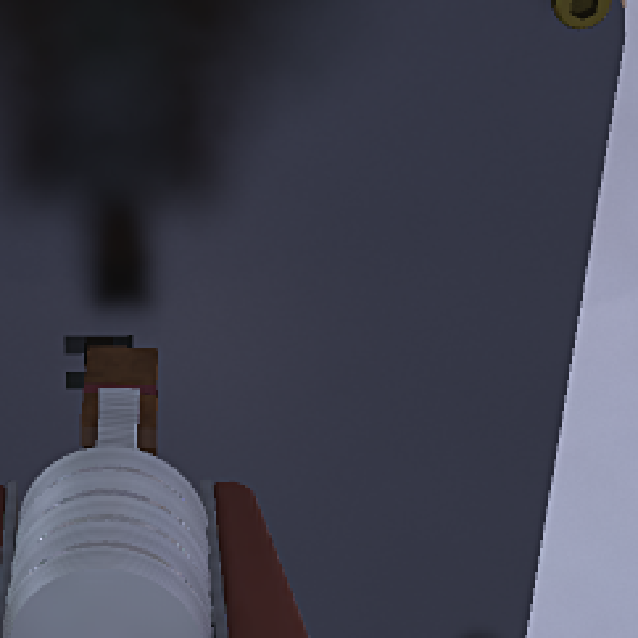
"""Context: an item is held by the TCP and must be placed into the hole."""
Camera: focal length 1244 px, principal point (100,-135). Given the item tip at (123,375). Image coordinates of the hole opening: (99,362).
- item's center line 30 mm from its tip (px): (109,601)
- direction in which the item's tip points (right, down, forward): [0.06, -0.28, 0.96]

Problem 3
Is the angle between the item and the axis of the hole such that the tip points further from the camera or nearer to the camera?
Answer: further

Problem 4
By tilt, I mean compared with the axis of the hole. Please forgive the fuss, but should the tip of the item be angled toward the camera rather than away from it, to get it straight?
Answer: Yes

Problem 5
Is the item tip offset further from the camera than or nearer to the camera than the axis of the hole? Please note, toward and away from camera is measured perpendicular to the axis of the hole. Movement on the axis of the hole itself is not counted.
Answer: nearer

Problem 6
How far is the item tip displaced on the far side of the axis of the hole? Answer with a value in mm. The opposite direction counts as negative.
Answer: -5.0
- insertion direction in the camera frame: [0.01, -0.37, 0.93]
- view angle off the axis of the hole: 43.6°
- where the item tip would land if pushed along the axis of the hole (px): (122,329)
